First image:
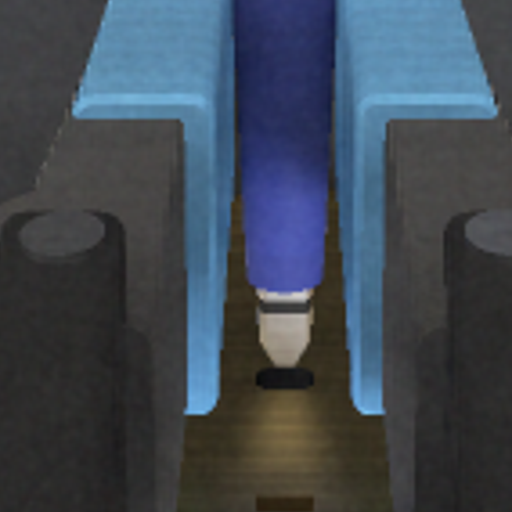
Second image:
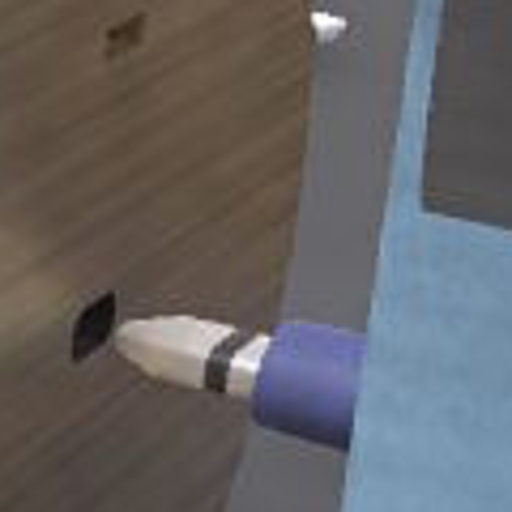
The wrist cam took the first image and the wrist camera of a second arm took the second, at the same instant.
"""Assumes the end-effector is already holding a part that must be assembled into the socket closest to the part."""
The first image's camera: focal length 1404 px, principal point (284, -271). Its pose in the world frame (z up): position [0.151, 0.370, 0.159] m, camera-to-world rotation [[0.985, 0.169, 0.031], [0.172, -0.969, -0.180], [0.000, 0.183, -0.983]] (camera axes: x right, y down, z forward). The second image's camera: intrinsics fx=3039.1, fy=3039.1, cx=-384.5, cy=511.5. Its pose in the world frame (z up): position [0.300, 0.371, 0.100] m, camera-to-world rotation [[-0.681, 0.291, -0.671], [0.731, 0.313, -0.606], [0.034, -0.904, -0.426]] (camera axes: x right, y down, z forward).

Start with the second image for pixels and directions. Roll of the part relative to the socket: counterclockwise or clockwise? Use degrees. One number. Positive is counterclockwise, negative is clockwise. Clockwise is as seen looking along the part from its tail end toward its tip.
0

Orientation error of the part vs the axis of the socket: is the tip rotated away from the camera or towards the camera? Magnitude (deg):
0°

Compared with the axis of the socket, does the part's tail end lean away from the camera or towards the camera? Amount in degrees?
0°

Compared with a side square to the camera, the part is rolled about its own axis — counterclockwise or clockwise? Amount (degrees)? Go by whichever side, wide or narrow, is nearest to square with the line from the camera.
23° counterclockwise

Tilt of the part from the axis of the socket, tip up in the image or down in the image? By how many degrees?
0°
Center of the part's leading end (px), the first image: (284, 362)
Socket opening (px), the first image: (284, 378)
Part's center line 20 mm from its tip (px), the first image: (284, 169)
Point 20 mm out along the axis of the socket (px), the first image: (284, 186)
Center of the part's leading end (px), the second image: (122, 334)
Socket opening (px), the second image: (93, 327)
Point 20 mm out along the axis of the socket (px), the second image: (441, 414)
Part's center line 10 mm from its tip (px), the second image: (292, 377)
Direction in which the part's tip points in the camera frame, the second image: [-0.84, -0.26, 0.48]
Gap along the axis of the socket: 1.7 mm
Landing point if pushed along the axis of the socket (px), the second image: (93, 327)
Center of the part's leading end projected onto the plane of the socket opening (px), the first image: (284, 378)
